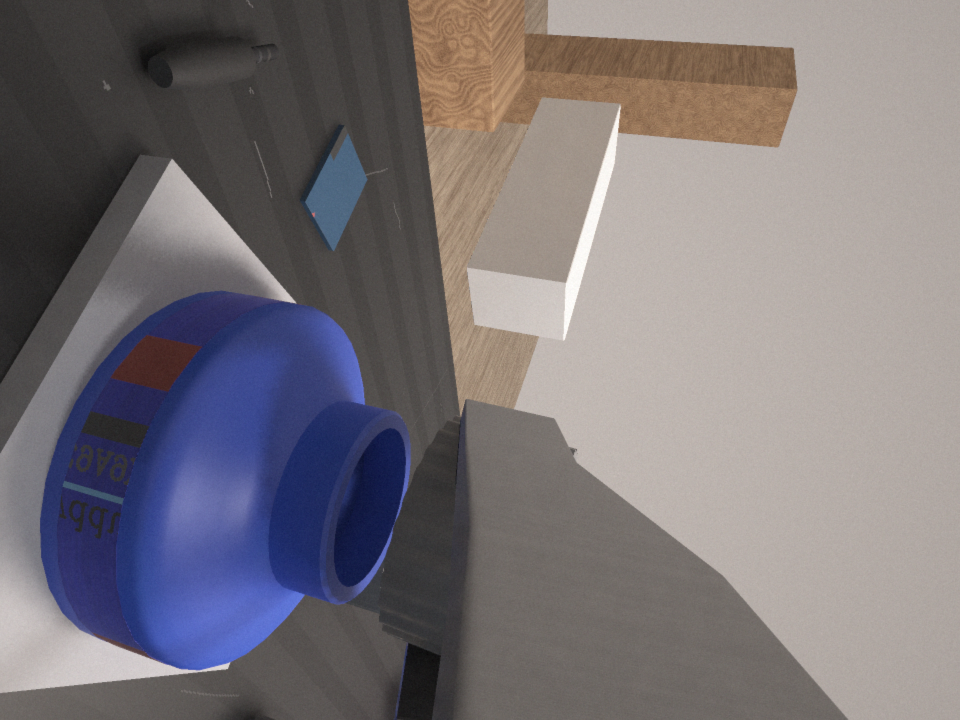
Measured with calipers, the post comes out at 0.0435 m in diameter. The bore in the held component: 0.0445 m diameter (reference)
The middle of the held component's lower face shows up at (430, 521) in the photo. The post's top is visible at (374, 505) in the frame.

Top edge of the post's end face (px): (400, 417)
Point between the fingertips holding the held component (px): (478, 530)
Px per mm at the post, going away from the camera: 1.6
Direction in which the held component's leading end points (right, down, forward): [-0.94, -0.24, 0.25]
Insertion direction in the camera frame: [-0.95, -0.18, 0.24]
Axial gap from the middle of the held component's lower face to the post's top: 13.7 mm
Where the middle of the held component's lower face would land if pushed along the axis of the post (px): (373, 505)

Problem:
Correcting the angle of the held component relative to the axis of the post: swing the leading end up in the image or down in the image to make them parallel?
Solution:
Down
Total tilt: 4°
